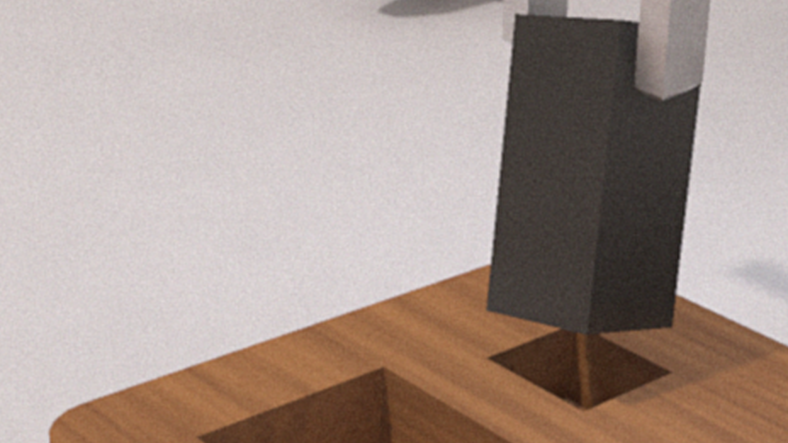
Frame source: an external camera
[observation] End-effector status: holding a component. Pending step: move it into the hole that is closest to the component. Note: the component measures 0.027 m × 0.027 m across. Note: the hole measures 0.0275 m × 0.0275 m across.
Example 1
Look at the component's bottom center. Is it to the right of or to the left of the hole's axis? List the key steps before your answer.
Bottom at (579, 319), hole at (579, 365)
Gap along the axis ≈ 11.2 mm
Pushed straight in, it lands at (573, 367)
Its miss has a component of 5.8 px to the left
Scale that way ≈ 4.86 px/mm
Offset = 5.8 / 4.86 = 1.2 mm
So: Left
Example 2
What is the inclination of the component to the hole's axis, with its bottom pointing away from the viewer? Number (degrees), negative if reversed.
-18
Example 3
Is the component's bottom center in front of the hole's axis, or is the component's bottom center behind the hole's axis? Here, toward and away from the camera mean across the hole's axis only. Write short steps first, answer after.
Bottom at (579, 319), hole at (579, 365)
Gap along the axis ≈ 11.2 mm
Pushed straight in, it lands at (573, 367)
Its miss has a component of 3.1 px toward the viewer
Scale that way ≈ 2.26 px/mm
Offset = 3.1 / 2.26 = 1.4 mm
So: In front
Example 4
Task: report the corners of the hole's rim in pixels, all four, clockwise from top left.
(485, 357), (575, 322), (673, 372), (583, 412)
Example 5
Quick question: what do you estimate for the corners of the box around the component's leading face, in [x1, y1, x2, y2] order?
[485, 305, 672, 334]
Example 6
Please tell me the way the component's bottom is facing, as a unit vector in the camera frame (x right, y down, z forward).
[-0.09, 0.98, 0.17]
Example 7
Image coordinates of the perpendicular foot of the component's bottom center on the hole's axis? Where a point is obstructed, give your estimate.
(585, 317)
